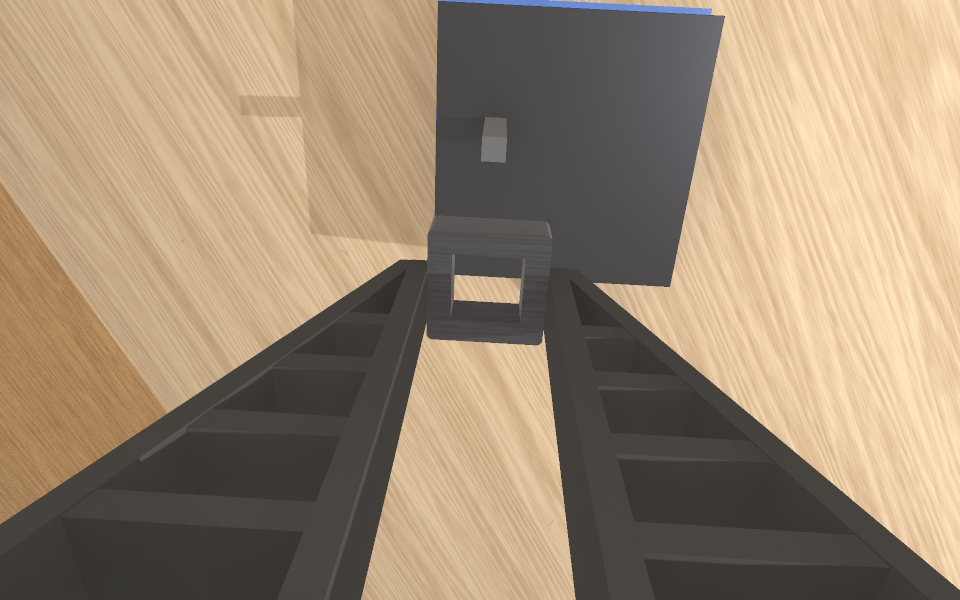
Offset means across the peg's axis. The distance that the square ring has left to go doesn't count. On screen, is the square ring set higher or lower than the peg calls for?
higher
